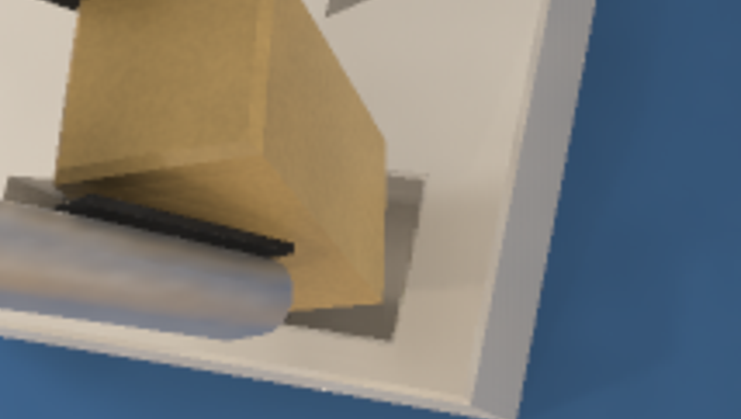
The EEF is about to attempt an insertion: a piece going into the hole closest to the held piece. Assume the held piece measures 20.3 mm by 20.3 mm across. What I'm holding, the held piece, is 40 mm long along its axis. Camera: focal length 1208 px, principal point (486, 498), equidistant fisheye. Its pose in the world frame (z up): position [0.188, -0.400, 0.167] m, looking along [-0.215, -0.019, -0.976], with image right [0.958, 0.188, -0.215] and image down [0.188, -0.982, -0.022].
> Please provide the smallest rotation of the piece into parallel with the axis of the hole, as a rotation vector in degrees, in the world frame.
[9, 0, 0]
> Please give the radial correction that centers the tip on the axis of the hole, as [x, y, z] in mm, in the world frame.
[0.0, 0.0, 0.0]
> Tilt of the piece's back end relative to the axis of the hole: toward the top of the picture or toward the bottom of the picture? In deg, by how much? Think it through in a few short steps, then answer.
Tip at (304, 232)
30 mm back along its center line: (204, 115)
If it were straight, that would be at (192, 161)
The difference has a component of 45.8 px toward the top of the picture
At about 9.86 px/mm, that's 45.8 / 9.86 = 4.6 mm
Its back end leans asin(4.6 / 30) = 9° that way, so its tip points toward the bottom of the picture
=> 9 degrees up
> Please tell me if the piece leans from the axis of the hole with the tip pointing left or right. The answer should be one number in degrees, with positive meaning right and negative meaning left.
-2
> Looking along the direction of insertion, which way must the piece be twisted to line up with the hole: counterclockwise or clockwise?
clockwise
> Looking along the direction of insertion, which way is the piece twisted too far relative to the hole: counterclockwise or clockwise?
counterclockwise
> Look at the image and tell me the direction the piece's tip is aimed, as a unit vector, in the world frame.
[0.00, -0.16, -0.99]
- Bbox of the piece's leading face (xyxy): [228, 154, 380, 311]
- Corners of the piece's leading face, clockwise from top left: (237, 171), (380, 154), (377, 298), (228, 311)
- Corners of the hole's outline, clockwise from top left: (272, 161), (423, 178), (390, 340), (238, 317)
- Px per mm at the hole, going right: 7.6
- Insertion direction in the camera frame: [0.22, 0.02, 0.98]
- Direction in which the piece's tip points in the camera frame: [0.19, 0.18, 0.97]
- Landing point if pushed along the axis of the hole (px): (329, 248)
